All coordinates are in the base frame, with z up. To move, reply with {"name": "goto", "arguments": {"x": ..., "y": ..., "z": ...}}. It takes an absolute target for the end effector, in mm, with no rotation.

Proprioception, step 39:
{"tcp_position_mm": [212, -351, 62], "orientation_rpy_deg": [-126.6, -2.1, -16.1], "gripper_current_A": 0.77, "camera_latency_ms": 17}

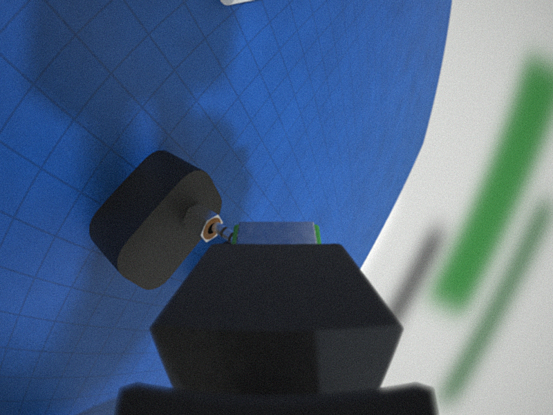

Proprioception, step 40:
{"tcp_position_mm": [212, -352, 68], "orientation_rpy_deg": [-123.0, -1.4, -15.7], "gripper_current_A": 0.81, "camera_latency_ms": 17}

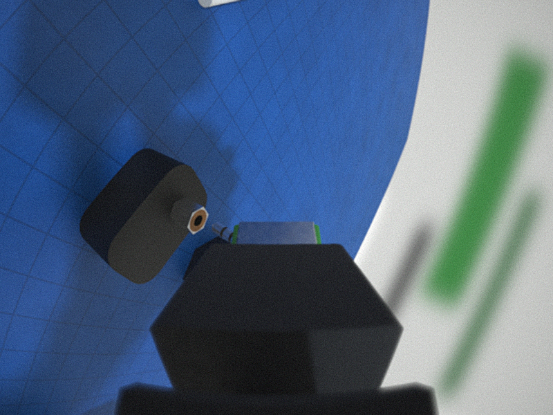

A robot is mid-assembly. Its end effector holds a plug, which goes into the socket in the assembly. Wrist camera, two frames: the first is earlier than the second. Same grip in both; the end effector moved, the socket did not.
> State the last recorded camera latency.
17 ms
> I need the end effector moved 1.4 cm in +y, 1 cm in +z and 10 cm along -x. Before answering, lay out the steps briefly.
Now at [212, -352, 68]
Move by [-100, 14, 10]
x: 212 - 100 = 112
y: -352 + 14 = -338
z: 68 + 10 = 78
=> {"name": "goto", "arguments": {"x": 112, "y": -338, "z": 78}}
